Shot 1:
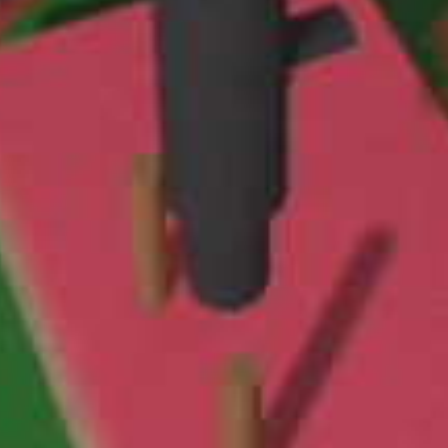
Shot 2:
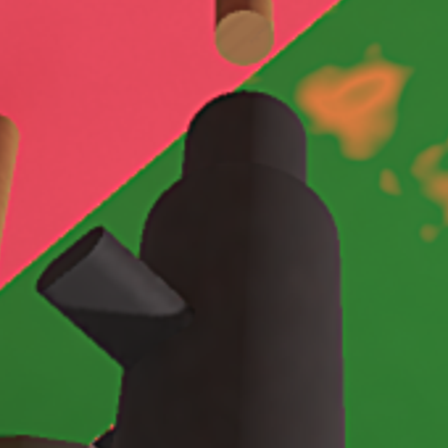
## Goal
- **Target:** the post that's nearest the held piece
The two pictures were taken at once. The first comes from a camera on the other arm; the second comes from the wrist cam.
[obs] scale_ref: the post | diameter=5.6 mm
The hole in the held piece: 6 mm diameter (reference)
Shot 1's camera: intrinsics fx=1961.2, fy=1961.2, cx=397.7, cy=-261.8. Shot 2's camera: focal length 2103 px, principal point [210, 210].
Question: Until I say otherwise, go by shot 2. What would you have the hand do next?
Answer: Swing the held piece's back end 2 degrees to the right, pivoting on its leading end. Move the held piece 1.2 mm toward the viewer. Then push it straight on.
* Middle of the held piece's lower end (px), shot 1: [228, 279]
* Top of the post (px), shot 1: [239, 370]
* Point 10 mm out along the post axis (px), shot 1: [237, 326]
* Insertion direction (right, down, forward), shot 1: [-0.03, 0.78, 0.62]
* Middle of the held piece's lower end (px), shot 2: [246, 143]
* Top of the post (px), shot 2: [244, 38]
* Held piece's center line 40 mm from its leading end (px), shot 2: [231, 413]
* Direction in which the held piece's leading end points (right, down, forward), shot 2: [0.04, -0.49, 0.87]
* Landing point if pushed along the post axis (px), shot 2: [243, 49]
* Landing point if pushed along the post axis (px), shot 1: [231, 367]
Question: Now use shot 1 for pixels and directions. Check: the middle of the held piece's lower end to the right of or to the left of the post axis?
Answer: Left
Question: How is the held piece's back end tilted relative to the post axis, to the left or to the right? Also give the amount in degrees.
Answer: 0 degrees
